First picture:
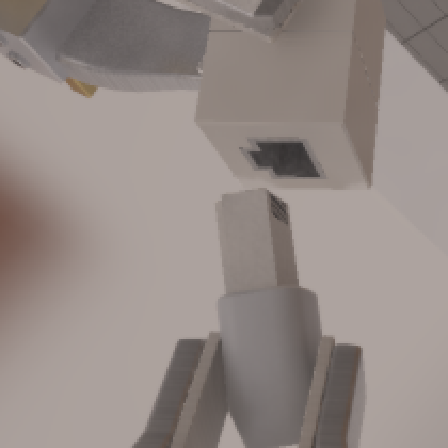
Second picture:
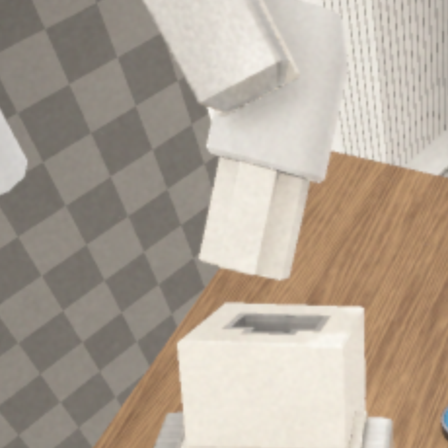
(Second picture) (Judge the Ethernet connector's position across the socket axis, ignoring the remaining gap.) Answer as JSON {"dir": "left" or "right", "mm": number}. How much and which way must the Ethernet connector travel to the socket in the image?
{"dir": "right", "mm": 4.4}

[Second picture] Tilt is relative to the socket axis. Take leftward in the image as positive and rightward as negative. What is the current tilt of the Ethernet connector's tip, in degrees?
14°

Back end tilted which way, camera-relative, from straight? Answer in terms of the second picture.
Away from the camera.

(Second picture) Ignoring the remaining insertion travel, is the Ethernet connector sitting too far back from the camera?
No.

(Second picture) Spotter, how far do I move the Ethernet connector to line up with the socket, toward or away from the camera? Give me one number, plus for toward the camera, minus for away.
-2.1 mm

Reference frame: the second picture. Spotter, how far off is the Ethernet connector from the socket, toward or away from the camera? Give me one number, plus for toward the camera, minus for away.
+2.1 mm
